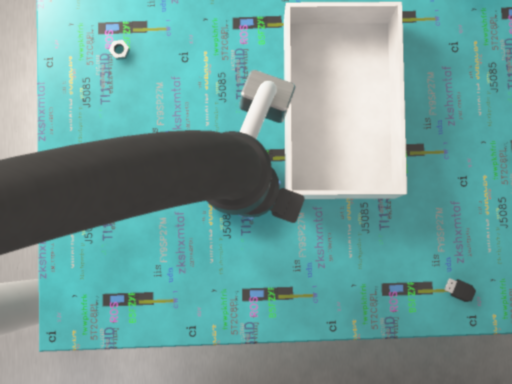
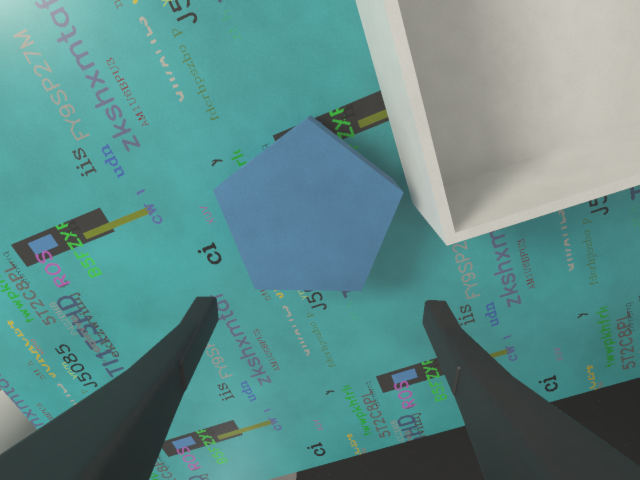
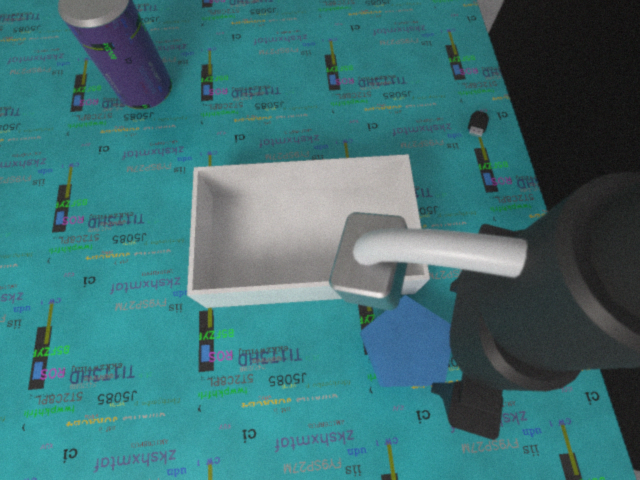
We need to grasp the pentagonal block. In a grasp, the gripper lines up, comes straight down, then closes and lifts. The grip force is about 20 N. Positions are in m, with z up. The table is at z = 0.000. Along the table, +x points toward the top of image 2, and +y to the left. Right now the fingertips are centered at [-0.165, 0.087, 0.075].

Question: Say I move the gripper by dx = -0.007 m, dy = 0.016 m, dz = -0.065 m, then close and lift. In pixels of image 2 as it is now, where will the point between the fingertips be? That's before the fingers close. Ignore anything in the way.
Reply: [289, 255]

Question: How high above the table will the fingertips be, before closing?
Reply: 0.009 m

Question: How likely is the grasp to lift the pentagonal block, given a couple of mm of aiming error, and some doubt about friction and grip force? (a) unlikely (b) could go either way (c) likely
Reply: a
